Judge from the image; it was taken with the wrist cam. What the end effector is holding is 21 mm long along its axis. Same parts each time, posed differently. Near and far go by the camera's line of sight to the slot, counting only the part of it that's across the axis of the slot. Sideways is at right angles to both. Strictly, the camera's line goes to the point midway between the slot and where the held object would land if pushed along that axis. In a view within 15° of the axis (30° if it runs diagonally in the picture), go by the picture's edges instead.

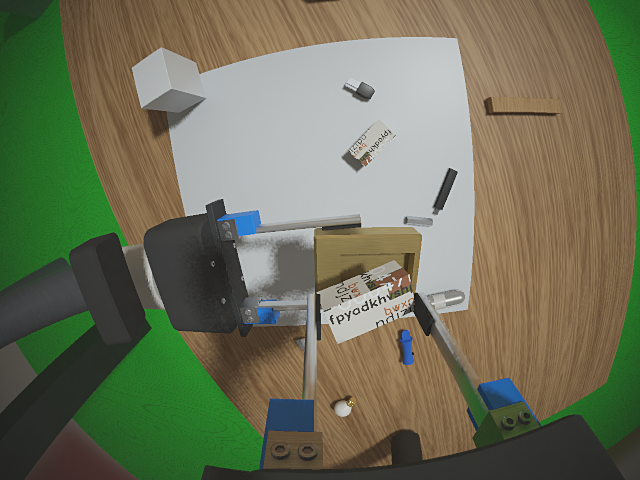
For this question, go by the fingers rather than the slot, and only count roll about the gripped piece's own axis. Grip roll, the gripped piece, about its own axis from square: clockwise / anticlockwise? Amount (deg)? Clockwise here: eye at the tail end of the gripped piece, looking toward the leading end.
anticlockwise, 20°
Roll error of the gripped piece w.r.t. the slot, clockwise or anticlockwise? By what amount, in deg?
anticlockwise, 18°
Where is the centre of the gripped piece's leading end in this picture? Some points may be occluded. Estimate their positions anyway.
[361, 293]
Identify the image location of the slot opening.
[377, 272]

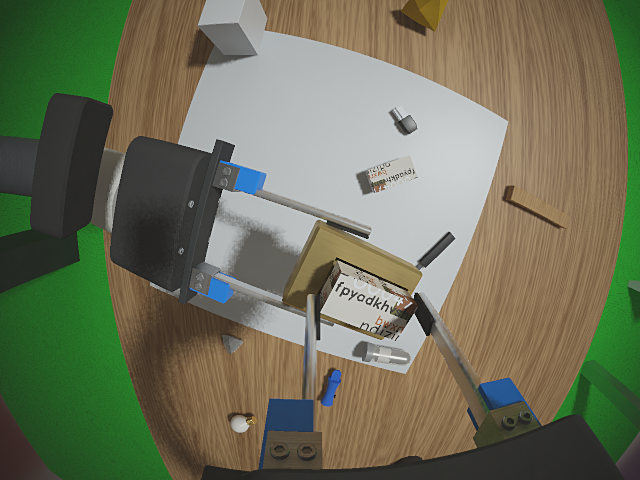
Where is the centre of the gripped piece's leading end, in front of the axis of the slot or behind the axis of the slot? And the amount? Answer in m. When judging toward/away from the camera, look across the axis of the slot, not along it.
in front, 0.001 m
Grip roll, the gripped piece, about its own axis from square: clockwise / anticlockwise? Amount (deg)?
clockwise, 25°
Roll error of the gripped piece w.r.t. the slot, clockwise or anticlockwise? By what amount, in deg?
0°
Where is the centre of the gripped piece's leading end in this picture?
[364, 294]
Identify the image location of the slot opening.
[363, 293]

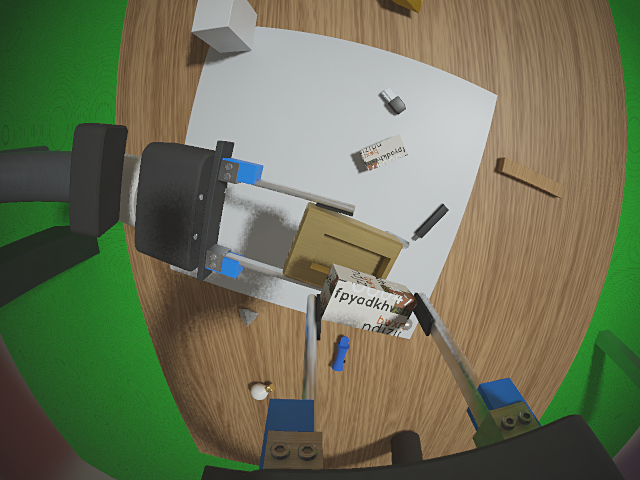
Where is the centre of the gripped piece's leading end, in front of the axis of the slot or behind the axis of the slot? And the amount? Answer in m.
behind, 0.004 m
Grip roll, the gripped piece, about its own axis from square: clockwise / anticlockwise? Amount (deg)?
clockwise, 20°
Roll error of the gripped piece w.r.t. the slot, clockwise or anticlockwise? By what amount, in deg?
anticlockwise, 1°
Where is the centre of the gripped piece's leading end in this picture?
[362, 293]
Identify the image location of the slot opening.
[351, 263]

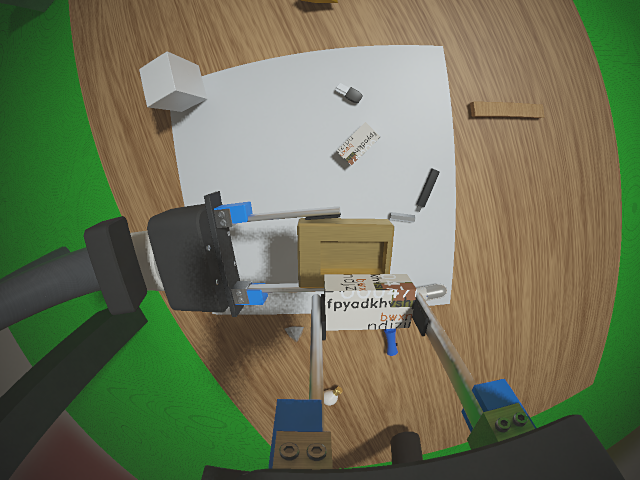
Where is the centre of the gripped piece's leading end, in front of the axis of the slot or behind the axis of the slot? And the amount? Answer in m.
0.000 m
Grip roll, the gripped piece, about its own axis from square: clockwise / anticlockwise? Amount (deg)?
0°
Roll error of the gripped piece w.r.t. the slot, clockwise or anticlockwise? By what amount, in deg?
0°
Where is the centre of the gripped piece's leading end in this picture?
[365, 293]
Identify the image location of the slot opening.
[353, 258]

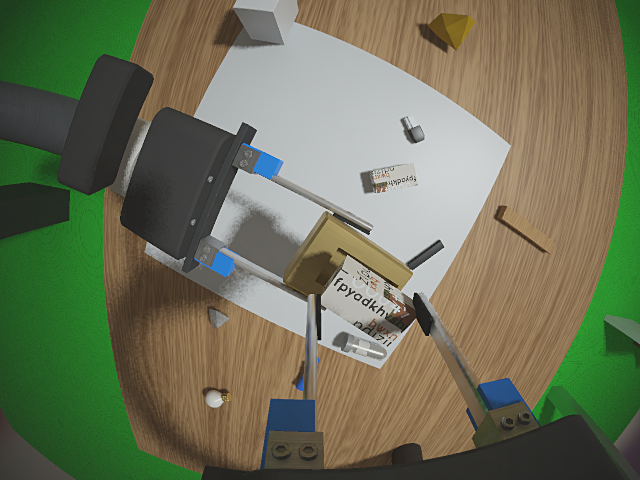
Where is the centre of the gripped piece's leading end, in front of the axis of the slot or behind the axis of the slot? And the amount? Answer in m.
in front, 0.002 m
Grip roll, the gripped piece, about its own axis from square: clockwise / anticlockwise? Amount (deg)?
clockwise, 31°
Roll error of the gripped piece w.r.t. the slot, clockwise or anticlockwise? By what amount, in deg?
anticlockwise, 2°
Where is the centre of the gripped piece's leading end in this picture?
[369, 293]
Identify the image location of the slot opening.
[358, 283]

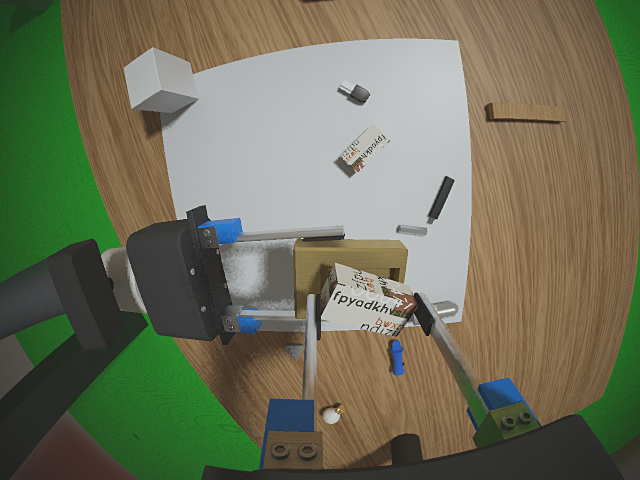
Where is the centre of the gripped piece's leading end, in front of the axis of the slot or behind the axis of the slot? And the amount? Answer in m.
in front, 0.007 m
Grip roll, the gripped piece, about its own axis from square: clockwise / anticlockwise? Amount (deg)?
clockwise, 20°
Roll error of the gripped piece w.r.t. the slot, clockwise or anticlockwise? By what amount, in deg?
clockwise, 20°
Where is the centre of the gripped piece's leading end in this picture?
[364, 291]
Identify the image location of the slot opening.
[359, 287]
